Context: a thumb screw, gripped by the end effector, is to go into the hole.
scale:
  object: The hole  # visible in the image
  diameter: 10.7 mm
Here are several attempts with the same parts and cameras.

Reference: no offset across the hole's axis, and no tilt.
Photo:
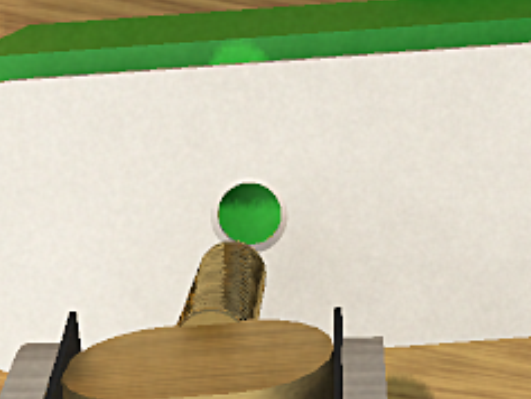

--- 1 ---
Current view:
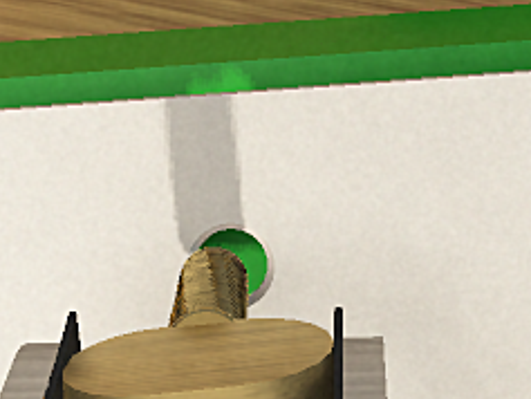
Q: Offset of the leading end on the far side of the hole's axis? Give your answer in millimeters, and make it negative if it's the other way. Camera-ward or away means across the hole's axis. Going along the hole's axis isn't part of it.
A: 1.0
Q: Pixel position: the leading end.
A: (213, 280)
